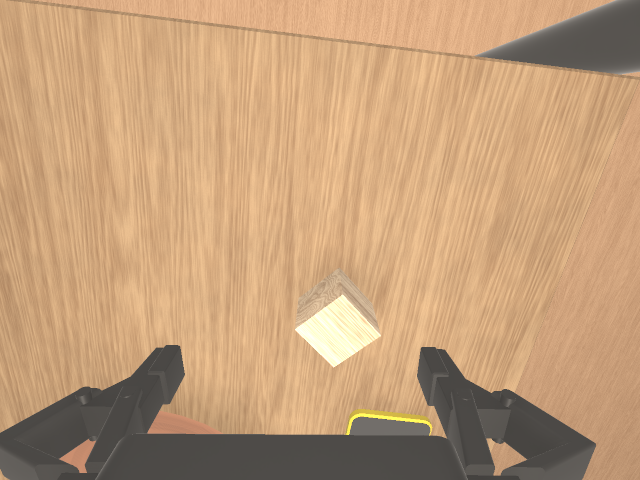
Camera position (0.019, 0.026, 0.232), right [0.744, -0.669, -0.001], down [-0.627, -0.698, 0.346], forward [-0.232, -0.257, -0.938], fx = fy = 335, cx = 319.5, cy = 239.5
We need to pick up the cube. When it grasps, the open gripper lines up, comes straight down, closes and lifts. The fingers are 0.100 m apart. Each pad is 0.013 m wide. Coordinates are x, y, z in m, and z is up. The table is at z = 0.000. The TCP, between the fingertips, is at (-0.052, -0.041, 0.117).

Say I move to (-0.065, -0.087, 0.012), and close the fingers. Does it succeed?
Yes
